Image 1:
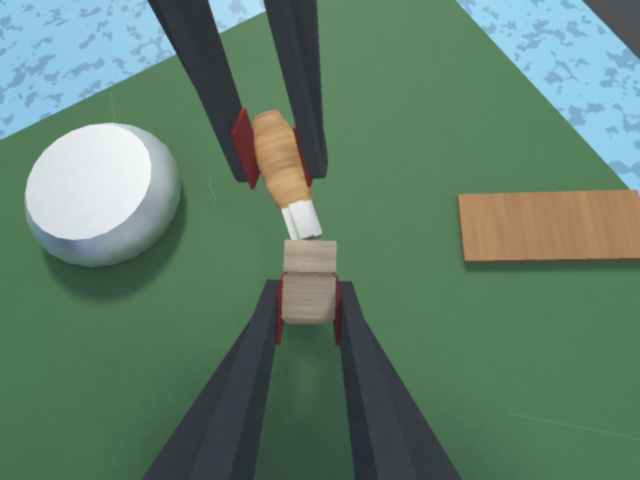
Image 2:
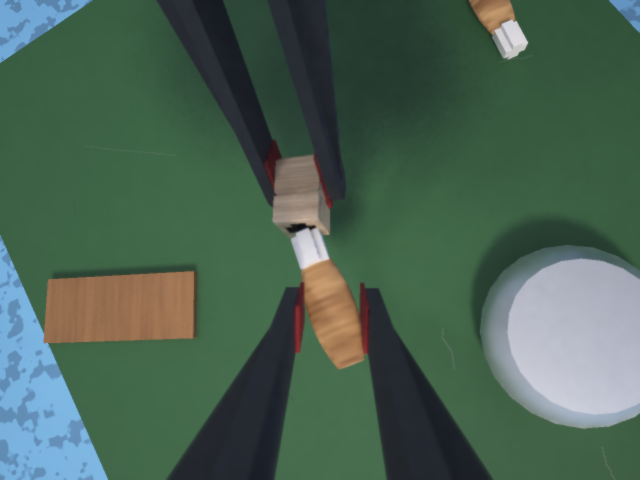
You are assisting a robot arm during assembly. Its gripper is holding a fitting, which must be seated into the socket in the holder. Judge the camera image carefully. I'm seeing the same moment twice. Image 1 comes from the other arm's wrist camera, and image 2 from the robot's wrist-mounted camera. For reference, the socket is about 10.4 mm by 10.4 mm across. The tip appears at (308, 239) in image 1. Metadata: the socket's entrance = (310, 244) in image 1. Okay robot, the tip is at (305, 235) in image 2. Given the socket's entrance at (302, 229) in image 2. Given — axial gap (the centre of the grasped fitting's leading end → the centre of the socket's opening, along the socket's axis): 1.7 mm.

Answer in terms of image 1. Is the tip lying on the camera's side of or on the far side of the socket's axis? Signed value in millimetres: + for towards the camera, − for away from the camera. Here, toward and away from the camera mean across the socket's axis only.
-1

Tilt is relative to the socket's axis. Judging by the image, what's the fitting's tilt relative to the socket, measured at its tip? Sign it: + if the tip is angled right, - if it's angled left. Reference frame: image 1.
20°

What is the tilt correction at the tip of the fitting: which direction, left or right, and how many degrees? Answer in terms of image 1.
Left, 20°
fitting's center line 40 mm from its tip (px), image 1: (269, 125)
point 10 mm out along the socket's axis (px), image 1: (311, 213)
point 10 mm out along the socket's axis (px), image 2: (301, 257)
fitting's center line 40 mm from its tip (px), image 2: (346, 350)
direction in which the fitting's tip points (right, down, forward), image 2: [-0.32, -0.87, 0.38]
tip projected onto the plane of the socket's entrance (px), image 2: (305, 230)
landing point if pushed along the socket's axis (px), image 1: (307, 245)
